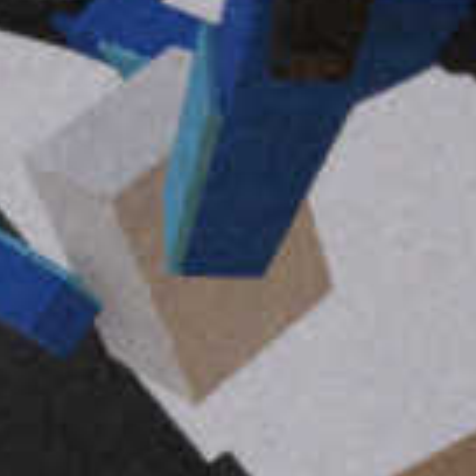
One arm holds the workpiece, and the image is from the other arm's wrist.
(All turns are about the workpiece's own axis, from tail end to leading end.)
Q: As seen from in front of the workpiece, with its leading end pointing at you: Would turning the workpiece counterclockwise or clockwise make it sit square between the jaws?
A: counterclockwise
